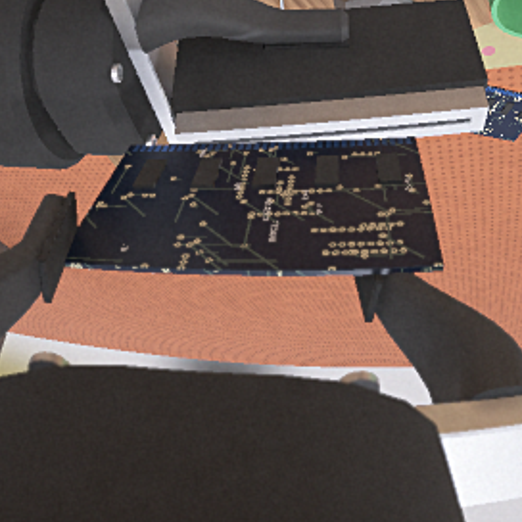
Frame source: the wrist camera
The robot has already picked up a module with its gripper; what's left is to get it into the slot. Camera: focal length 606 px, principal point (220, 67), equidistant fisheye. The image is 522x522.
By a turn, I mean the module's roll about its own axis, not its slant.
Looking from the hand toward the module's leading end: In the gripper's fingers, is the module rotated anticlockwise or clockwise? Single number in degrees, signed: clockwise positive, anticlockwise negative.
-10
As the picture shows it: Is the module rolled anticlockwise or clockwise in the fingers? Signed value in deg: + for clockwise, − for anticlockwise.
-10
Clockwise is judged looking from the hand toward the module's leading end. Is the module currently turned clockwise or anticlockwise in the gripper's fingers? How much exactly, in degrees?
10 degrees anticlockwise
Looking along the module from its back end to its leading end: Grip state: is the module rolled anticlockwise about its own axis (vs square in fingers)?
Yes
